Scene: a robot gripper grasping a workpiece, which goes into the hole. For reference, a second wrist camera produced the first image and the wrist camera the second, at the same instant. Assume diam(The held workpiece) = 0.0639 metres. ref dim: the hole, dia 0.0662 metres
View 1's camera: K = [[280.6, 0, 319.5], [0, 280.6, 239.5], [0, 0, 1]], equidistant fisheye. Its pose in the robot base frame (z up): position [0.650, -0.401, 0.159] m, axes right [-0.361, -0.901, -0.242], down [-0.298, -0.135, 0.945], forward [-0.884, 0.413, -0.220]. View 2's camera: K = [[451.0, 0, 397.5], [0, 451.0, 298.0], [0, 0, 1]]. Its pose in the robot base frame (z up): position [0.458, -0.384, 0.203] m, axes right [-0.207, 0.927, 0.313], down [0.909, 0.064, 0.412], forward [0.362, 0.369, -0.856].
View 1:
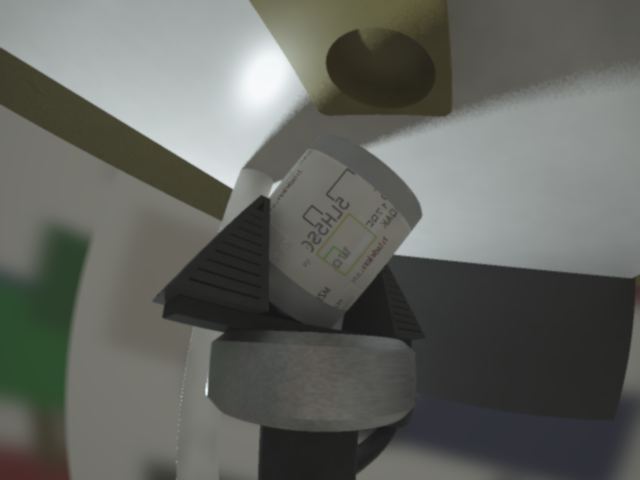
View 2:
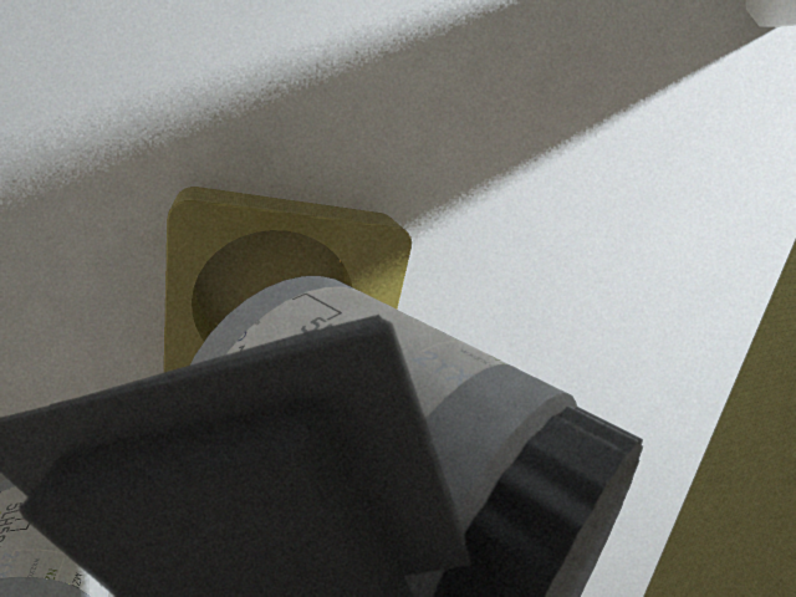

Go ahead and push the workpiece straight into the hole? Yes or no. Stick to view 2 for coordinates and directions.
No. Tilt the workpiece's rear end 29° to the left and 5° toward the viewer, pivoting on its leading end. Shift the workpiece 1 mm to the right and 9 mm away from the viewer. Then push it straight in.
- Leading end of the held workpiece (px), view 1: (371, 175)
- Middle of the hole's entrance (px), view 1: (379, 72)
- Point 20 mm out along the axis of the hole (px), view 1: (375, 94)
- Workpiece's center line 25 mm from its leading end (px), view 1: (340, 214)
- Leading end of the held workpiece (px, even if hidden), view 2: (286, 380)
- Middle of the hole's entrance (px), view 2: (277, 306)
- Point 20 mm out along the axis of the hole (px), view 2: (281, 328)
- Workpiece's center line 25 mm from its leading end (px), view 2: (345, 425)
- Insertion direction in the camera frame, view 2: [-0.31, -0.41, 0.86]
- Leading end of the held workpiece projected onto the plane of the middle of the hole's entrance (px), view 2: (270, 287)
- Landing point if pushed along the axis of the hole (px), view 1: (388, 82)

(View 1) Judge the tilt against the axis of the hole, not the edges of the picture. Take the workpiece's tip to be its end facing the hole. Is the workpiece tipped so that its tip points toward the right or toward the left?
Its tip points toward the right.

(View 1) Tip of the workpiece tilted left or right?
Right
